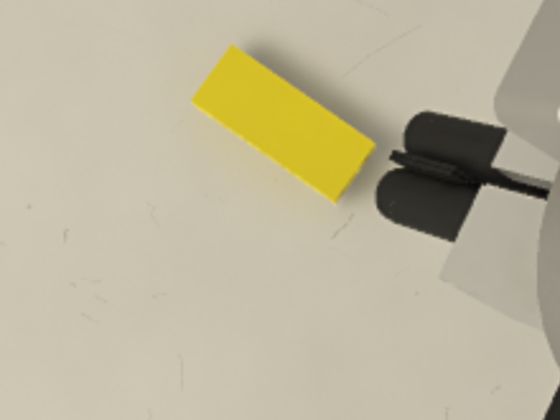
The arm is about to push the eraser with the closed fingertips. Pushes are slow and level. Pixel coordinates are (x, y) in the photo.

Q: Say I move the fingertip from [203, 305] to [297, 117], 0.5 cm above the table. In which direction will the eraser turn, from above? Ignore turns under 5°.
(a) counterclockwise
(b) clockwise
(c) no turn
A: a
